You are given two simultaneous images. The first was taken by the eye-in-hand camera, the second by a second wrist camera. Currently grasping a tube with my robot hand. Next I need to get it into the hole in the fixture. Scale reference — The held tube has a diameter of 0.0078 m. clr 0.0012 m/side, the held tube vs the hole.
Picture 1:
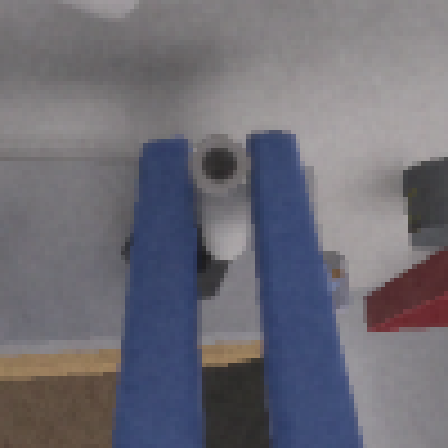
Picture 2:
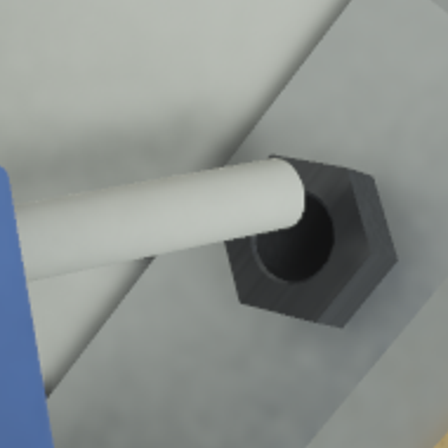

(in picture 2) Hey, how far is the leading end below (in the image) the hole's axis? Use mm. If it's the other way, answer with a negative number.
-4.4
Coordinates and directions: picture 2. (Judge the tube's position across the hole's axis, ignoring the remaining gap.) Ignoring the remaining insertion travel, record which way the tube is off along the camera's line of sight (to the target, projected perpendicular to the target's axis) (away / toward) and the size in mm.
Toward, 2.0 mm
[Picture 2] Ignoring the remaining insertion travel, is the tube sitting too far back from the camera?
No.
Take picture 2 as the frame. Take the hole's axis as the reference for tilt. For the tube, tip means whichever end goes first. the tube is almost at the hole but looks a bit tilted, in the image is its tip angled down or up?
its tip is angled up.
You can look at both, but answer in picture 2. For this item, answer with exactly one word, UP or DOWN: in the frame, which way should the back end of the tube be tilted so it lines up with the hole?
UP
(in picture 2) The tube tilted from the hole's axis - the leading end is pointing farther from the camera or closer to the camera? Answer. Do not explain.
closer
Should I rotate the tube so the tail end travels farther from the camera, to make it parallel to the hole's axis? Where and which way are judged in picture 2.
no
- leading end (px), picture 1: x=225, y=237
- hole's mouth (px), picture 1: x=185, y=246
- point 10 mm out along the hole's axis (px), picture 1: x=204, y=237
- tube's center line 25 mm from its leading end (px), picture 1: x=223, y=213
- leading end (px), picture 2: x=278, y=193
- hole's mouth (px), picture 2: x=292, y=236
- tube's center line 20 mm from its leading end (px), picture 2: x=141, y=219
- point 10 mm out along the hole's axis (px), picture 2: x=243, y=223
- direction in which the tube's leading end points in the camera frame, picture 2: [0.85, -0.08, 0.52]
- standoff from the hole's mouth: 7.8 mm
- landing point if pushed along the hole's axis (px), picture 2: x=315, y=203
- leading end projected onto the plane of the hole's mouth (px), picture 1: x=210, y=245
